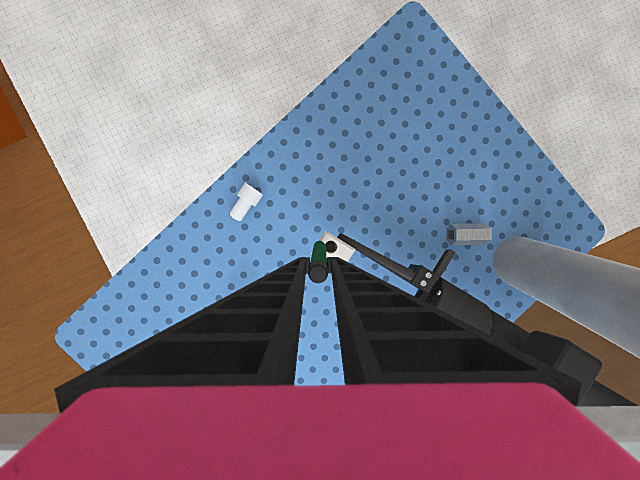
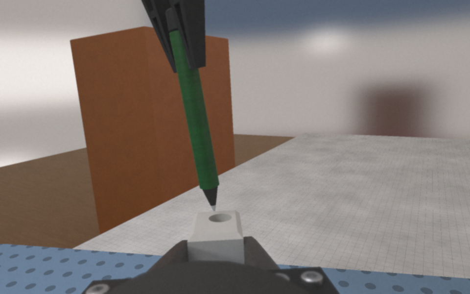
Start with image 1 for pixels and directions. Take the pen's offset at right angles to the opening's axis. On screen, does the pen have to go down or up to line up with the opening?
Down

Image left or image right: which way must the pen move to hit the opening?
Image right

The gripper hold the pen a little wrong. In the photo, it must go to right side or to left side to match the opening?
Right side

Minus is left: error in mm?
-10 mm

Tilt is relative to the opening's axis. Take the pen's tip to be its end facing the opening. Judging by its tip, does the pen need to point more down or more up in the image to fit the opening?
down

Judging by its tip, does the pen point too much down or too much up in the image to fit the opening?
up

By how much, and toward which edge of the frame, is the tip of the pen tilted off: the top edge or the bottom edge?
8° toward the top edge
